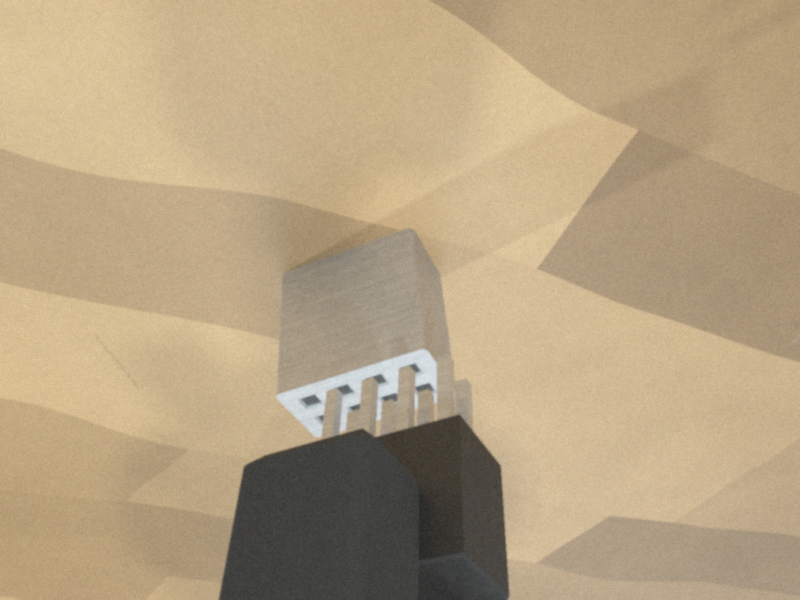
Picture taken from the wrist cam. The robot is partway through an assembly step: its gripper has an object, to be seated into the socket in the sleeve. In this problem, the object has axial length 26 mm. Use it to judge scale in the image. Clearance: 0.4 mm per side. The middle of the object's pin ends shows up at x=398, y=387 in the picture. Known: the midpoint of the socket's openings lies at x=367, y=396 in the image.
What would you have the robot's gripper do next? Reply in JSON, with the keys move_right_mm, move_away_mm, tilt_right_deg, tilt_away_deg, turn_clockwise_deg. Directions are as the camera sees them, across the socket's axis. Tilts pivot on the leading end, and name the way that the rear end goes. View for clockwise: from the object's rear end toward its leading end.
{"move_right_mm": -4.1, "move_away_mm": 11.8, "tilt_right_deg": 5, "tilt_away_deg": 2, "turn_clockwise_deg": 5}
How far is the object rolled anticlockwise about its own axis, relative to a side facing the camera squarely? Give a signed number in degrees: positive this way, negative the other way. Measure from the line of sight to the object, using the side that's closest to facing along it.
+29
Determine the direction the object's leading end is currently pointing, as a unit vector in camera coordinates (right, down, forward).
[0.03, -0.74, 0.68]
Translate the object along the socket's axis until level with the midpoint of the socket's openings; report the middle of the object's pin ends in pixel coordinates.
x=394, y=342
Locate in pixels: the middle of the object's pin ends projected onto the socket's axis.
x=369, y=440
